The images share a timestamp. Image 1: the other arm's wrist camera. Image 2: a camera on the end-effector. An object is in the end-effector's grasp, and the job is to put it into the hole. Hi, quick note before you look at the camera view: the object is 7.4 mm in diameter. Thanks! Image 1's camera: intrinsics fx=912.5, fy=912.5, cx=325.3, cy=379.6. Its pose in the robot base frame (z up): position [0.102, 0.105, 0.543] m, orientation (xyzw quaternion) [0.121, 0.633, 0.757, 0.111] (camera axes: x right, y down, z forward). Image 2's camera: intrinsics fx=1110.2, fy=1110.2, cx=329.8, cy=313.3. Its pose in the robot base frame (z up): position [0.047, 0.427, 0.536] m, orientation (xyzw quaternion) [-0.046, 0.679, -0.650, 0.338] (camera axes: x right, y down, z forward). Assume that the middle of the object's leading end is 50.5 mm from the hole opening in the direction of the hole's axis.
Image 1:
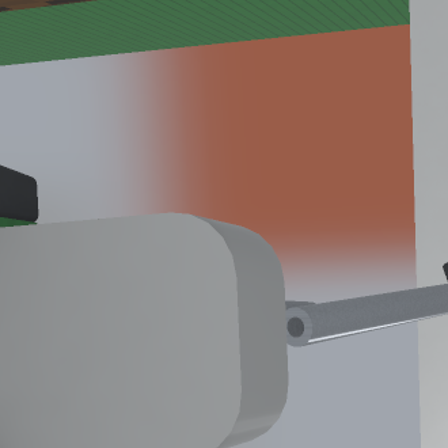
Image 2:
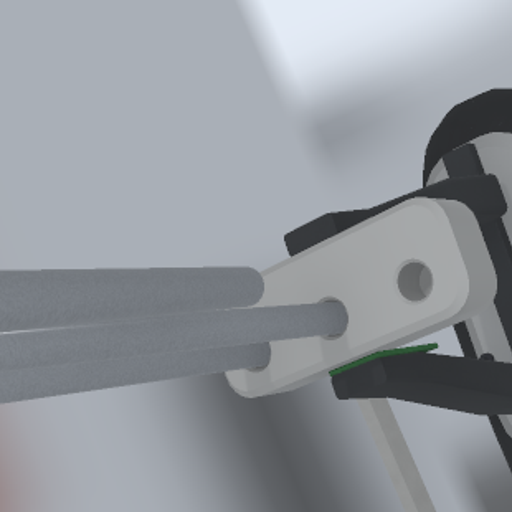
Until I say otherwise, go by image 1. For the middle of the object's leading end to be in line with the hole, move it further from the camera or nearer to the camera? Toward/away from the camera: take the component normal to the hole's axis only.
Nearer

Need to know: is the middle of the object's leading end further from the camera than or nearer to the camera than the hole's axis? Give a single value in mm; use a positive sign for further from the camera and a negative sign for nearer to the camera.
6.4

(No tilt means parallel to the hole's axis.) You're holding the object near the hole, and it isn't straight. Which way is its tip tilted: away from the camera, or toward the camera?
away

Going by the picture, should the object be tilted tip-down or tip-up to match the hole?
tip-up
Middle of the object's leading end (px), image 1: (295, 327)
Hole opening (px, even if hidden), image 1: (203, 307)
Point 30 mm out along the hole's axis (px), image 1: (287, 309)
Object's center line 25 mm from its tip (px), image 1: (363, 314)
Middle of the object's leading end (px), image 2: (245, 286)
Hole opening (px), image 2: (412, 281)
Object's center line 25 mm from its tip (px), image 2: (185, 290)
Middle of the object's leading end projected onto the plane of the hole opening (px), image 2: (384, 280)
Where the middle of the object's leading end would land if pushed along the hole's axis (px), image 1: (160, 330)
